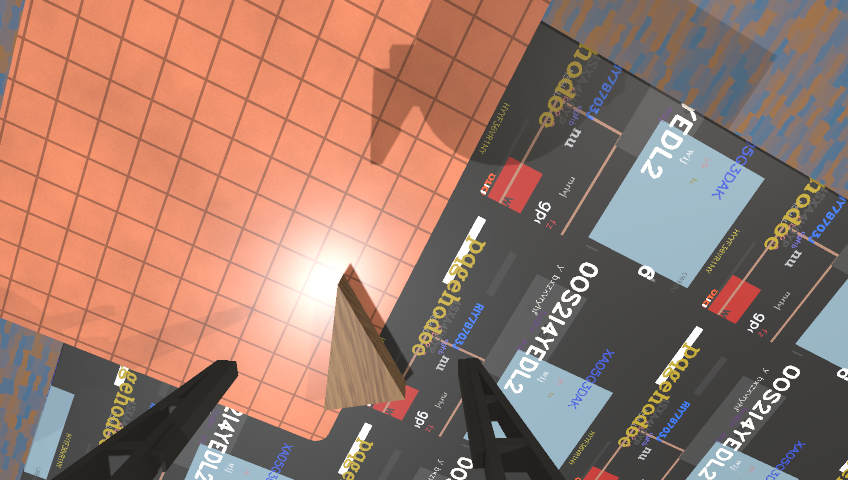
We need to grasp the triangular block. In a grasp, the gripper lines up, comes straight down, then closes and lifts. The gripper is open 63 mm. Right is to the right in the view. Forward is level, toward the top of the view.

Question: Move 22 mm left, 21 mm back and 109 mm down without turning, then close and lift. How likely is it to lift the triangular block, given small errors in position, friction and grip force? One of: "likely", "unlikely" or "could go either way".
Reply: likely

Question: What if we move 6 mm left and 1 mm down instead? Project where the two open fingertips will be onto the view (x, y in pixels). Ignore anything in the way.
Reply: (219, 365) and (437, 364)

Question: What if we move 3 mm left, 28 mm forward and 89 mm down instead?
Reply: (305, 213) and (435, 213)

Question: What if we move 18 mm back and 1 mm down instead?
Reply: (246, 419) and (456, 417)

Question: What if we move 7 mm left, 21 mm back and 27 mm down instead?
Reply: (259, 377) and (431, 375)
